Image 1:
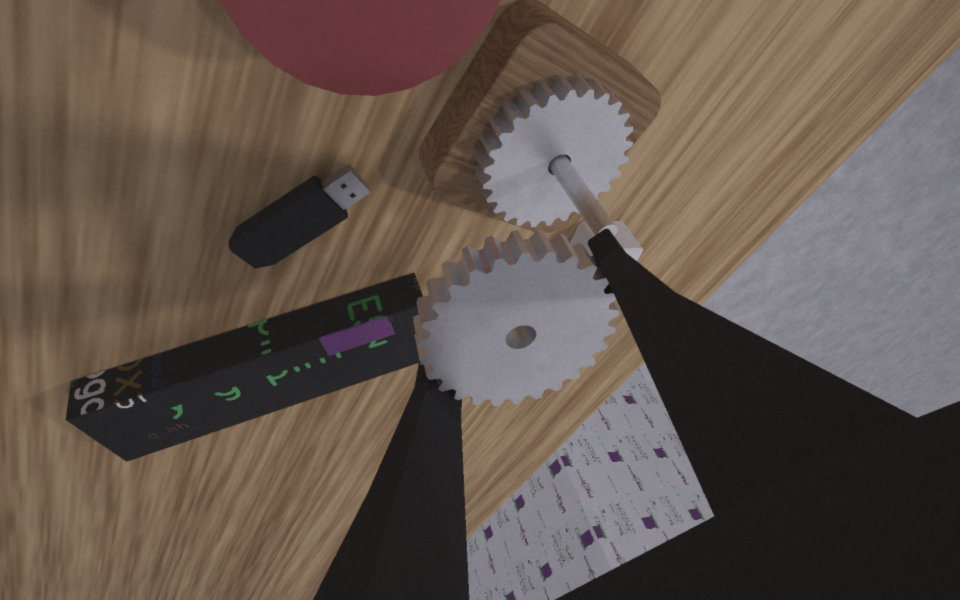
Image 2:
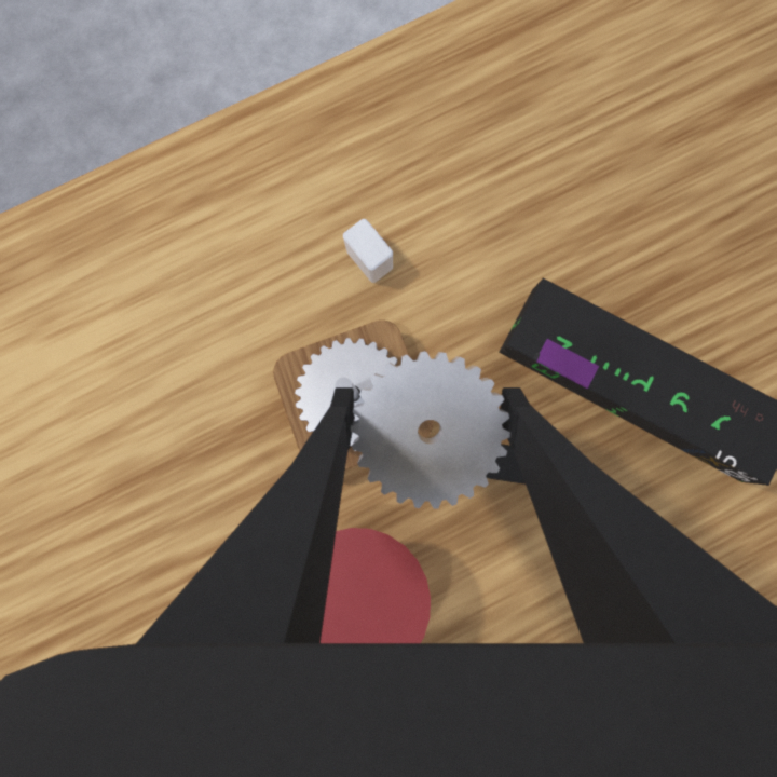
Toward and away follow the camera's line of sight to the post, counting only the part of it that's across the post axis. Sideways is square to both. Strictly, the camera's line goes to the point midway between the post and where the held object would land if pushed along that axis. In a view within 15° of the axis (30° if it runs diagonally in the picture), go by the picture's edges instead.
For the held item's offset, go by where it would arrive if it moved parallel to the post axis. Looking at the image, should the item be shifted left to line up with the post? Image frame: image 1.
No

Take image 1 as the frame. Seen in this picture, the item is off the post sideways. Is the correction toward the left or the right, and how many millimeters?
Toward the right, 34.9 mm

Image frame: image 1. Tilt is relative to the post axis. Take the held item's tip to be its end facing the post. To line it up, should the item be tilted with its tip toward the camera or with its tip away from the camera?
Tilt it 11° with its tip toward the camera.

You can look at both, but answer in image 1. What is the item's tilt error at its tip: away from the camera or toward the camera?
The tip is off by 11° away from the camera.
